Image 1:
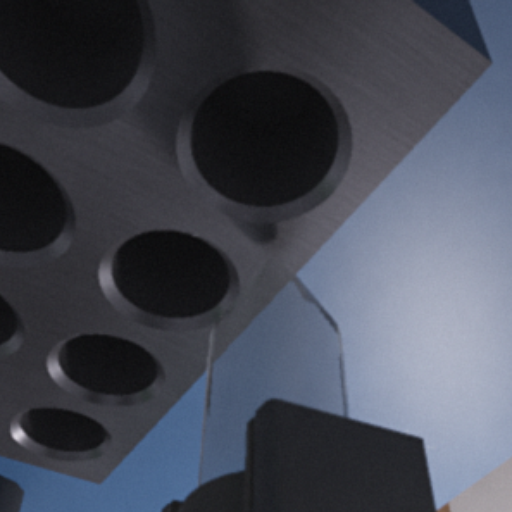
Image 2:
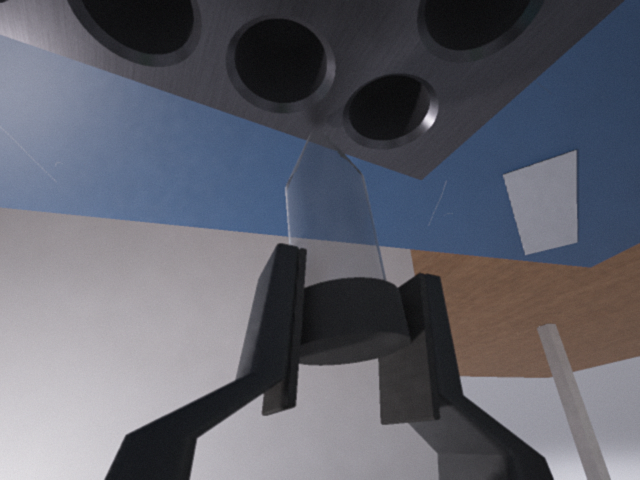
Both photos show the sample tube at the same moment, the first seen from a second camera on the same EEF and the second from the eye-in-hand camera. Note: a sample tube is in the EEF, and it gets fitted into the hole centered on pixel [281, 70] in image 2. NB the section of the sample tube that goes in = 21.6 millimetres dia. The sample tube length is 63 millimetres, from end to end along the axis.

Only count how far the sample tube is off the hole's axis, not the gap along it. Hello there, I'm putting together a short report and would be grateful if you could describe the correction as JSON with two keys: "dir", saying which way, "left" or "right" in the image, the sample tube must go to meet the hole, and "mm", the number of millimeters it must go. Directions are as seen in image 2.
{"dir": "left", "mm": 10}
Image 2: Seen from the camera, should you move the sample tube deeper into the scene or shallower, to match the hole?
Shallower
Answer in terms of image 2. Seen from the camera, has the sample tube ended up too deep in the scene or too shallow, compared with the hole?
Too deep
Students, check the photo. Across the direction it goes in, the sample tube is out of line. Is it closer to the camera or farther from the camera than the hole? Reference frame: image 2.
Farther
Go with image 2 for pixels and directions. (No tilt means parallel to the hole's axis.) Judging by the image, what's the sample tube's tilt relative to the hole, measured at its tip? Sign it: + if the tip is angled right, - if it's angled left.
-5°
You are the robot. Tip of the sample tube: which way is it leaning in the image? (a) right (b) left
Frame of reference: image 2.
b
